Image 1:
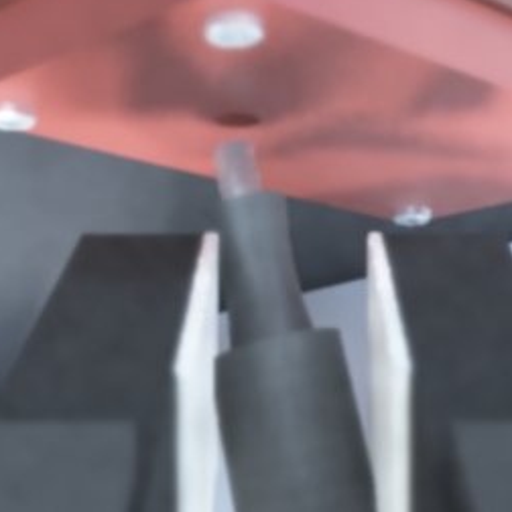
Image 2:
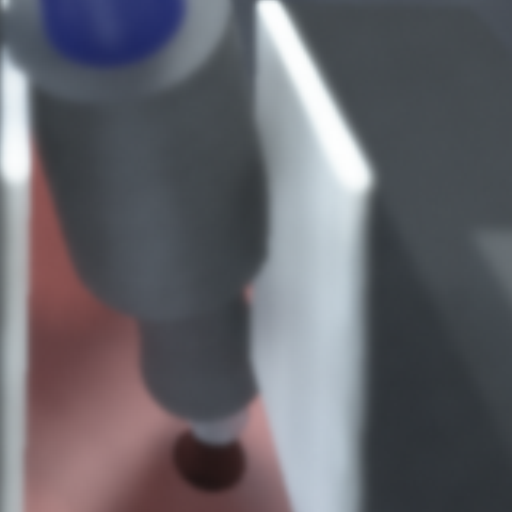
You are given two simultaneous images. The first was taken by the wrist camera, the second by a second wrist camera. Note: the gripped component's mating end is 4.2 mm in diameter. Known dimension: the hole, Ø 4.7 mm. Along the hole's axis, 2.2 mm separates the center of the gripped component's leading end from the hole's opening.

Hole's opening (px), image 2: (209, 457)

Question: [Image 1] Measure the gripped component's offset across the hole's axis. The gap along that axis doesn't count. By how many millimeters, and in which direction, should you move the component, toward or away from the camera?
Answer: 2 mm toward the camera

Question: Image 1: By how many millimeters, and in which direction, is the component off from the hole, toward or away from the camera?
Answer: 2 mm away from the camera
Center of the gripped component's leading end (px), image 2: (219, 414)
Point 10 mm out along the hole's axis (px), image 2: (221, 364)
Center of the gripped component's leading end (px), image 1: (232, 146)

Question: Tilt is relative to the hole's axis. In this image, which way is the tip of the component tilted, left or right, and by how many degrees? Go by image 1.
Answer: Left, 13 degrees

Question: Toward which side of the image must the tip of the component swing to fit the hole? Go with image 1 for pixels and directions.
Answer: Right

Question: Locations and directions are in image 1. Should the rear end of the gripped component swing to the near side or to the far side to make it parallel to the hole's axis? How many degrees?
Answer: Far side, 1°

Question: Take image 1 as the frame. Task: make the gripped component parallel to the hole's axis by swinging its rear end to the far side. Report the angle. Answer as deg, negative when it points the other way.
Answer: +1
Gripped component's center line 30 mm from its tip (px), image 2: (140, 109)
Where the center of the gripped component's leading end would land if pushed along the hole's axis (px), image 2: (216, 435)
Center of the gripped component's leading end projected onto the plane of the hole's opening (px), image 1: (232, 125)
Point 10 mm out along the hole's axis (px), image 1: (235, 220)
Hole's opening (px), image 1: (237, 120)
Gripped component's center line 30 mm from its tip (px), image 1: (299, 469)

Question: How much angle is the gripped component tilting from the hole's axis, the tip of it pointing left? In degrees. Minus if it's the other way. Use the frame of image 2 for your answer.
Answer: -13

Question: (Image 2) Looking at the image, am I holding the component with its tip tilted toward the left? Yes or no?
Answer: No
